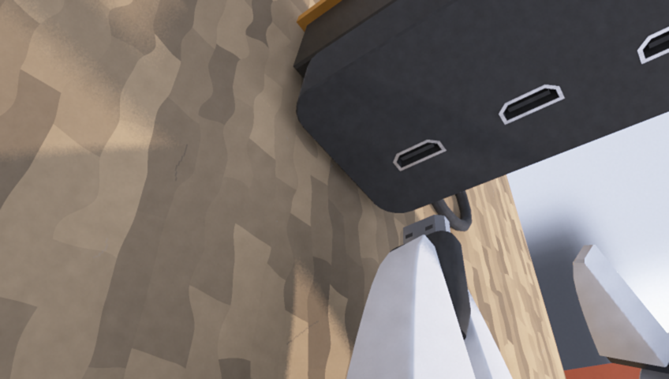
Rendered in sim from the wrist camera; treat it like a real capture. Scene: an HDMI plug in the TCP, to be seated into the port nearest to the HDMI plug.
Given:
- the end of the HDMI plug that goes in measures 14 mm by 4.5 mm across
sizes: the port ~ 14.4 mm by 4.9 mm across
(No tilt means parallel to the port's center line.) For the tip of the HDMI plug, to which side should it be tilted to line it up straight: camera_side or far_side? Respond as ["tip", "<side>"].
["tip", "camera_side"]
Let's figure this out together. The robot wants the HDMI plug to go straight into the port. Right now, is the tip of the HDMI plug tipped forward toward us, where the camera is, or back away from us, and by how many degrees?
Back away from us, 4 degrees.
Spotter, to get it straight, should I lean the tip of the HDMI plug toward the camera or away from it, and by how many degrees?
Toward the camera, 4°
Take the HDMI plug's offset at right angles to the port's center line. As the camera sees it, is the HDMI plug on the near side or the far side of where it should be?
the far side
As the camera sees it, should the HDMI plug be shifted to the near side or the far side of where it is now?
the near side
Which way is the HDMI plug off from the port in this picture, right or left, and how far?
Right, 0.8 mm
